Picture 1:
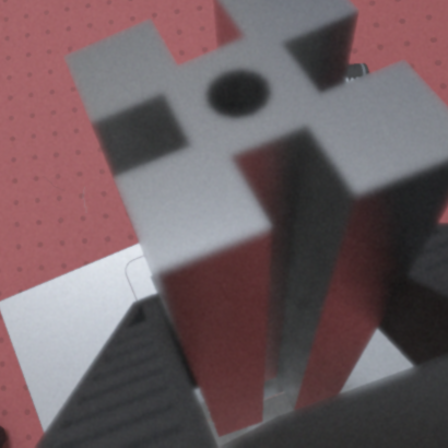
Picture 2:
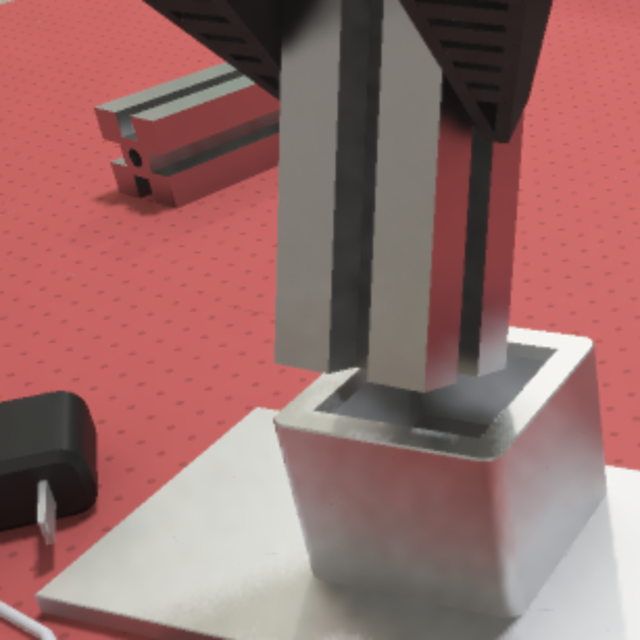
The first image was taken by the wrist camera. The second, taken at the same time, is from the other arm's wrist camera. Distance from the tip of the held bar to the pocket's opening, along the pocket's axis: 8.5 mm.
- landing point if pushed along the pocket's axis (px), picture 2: (402, 405)

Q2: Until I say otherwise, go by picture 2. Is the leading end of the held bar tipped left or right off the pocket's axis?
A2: left

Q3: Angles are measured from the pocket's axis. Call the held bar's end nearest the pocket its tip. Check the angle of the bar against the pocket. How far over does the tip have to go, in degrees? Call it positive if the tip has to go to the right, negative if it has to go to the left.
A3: +13°
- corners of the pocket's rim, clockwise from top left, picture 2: (327, 406), (409, 332), (546, 352), (475, 431)
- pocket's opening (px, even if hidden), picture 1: (234, 311)
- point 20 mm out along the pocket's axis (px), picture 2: (424, 284)

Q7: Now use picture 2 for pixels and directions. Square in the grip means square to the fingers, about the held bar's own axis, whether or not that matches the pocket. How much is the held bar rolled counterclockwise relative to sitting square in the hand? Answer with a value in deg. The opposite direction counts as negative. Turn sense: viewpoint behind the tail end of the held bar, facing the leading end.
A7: -1
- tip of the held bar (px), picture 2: (394, 366)
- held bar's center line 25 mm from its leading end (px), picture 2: (401, 229)

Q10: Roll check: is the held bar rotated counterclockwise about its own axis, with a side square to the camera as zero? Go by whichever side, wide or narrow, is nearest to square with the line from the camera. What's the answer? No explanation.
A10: no
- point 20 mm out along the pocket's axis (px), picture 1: (242, 314)

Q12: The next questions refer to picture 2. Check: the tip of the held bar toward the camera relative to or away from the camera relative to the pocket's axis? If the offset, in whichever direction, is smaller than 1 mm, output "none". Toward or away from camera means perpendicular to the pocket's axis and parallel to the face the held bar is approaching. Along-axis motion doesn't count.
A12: toward

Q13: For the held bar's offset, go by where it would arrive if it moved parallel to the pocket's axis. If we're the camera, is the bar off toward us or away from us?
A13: toward us

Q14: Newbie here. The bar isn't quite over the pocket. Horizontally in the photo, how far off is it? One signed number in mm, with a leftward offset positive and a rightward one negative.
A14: +7.9 mm

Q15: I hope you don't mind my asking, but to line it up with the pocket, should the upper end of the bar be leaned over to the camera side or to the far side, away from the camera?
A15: Camera side
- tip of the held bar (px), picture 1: (249, 357)

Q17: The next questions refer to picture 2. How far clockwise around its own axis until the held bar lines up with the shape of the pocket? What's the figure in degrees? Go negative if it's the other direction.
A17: -1

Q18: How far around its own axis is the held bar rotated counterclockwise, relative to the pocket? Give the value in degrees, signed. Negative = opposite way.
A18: -1
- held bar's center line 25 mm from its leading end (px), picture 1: (248, 328)
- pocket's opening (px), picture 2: (440, 378)
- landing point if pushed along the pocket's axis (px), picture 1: (245, 353)

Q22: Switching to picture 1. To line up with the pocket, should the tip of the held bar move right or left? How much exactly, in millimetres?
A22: left, 2.3 mm

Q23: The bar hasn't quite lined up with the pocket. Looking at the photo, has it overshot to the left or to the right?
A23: It has overshot to the right.

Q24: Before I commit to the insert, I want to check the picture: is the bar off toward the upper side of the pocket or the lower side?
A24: It's off toward the lower side in the picture.

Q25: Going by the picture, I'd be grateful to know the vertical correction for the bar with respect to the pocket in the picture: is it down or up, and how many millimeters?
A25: Up, 11.1 mm
